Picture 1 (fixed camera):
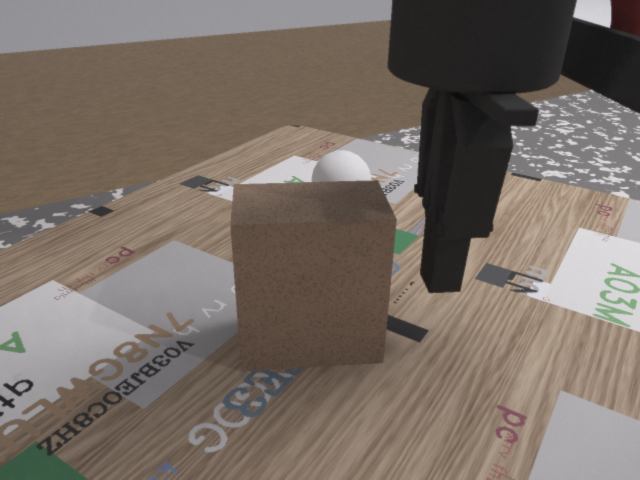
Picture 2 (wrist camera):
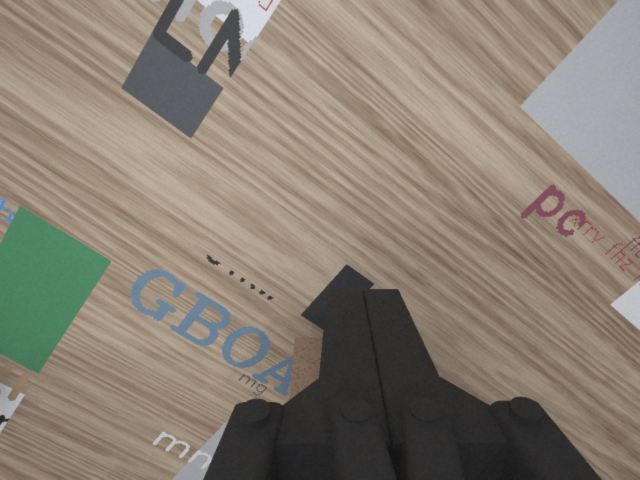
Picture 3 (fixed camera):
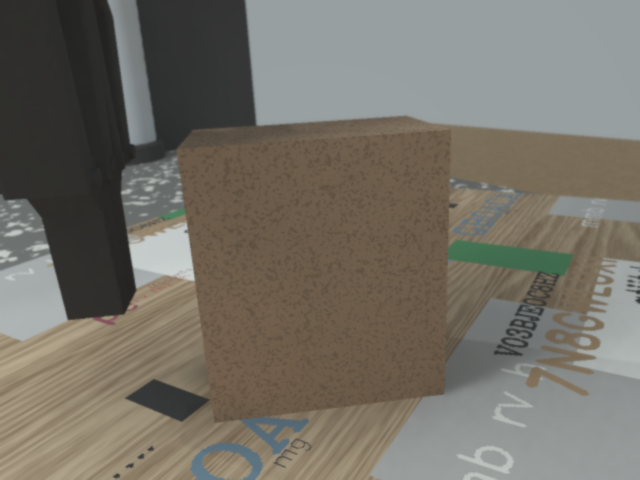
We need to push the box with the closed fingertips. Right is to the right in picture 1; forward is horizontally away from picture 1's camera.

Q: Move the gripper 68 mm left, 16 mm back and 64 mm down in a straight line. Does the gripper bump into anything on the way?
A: Yes.
